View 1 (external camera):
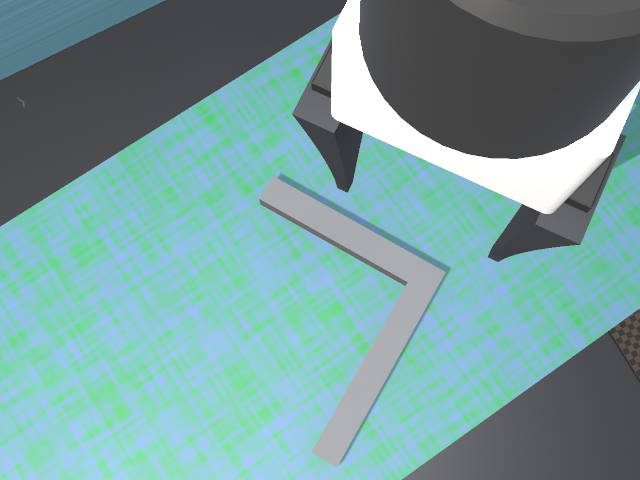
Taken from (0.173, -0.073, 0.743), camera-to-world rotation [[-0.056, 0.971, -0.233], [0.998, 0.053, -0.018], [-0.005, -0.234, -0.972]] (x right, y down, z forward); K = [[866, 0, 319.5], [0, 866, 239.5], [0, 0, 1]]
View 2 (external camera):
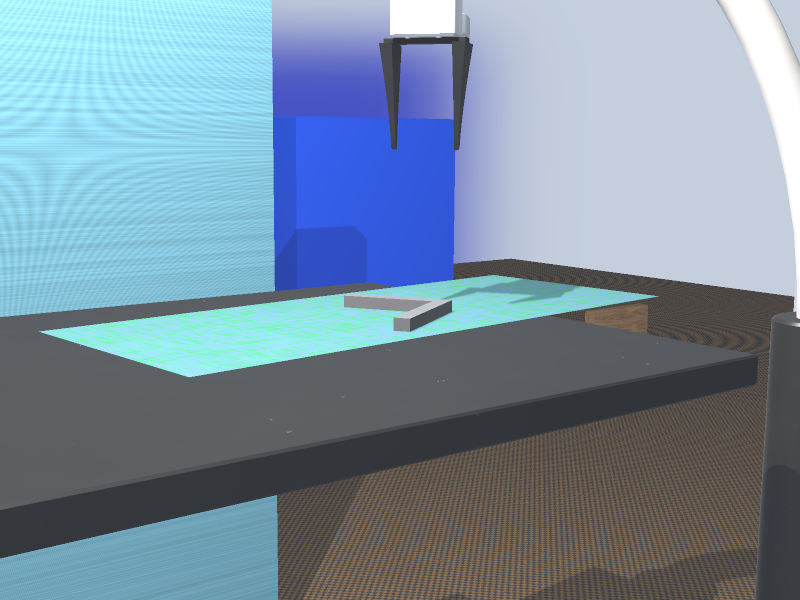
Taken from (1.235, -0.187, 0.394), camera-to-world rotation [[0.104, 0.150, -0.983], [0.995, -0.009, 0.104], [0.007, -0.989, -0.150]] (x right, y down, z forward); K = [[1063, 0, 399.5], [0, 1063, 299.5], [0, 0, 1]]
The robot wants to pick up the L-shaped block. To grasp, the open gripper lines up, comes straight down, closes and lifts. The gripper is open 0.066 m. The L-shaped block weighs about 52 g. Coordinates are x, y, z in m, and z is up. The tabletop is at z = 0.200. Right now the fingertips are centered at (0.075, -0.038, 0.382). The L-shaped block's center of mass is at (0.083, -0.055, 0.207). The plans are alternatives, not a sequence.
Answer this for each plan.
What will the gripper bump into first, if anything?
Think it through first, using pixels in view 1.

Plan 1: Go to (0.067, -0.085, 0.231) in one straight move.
Path of the gripper's tip: (419, 219) to (314, 266)
Height above the table: 0.182 m to 0.031 m
Nothing is in the way.
Answer: Nothing

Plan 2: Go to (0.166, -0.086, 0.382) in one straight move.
Path of the gripper's tip: (419, 219) to (294, 430)
Height above the table: 0.182 m to 0.182 m
Nothing is in the way.
Answer: Nothing
